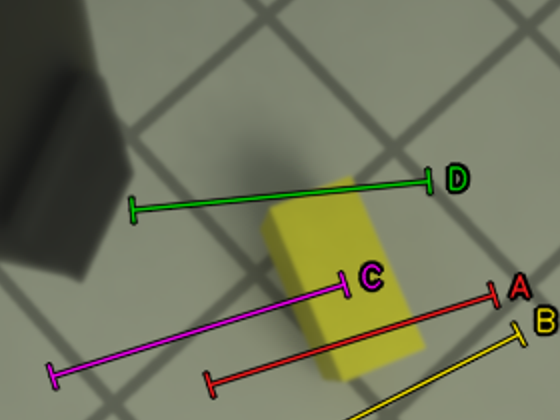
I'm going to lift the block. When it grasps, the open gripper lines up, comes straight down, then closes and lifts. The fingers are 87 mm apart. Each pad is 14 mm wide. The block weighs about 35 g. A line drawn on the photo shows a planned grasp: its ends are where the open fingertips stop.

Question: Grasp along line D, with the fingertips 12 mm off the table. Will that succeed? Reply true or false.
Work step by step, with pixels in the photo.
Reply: Open fingertips: (132, 210) and (429, 181)
Way in: clear.
The fingers overlap it by 21 mm from their tips.
They only catch its edge, so the first finger pushes it aside.
Answer: false
